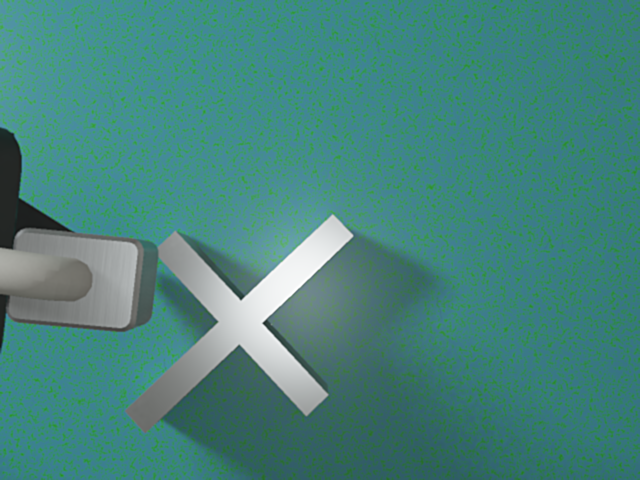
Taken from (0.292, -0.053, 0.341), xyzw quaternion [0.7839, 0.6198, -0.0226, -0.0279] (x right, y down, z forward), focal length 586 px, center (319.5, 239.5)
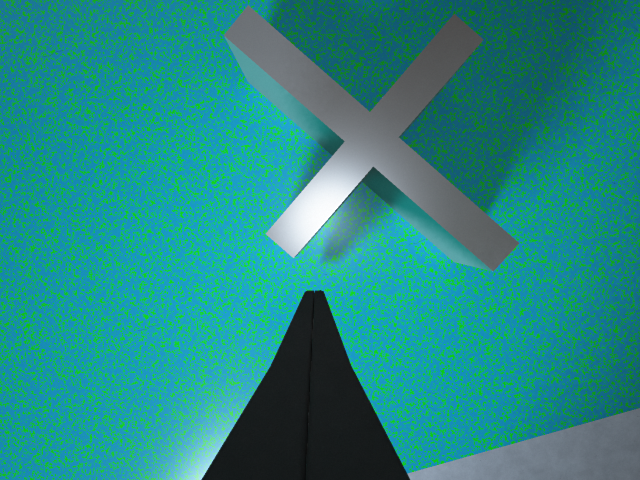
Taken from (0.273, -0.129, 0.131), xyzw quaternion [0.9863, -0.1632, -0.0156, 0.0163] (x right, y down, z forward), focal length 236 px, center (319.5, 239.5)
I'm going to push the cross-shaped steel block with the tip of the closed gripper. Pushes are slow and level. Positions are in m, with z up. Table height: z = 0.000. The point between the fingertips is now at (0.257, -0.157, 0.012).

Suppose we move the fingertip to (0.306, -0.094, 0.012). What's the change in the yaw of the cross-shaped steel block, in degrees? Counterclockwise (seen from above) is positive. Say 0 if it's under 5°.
0
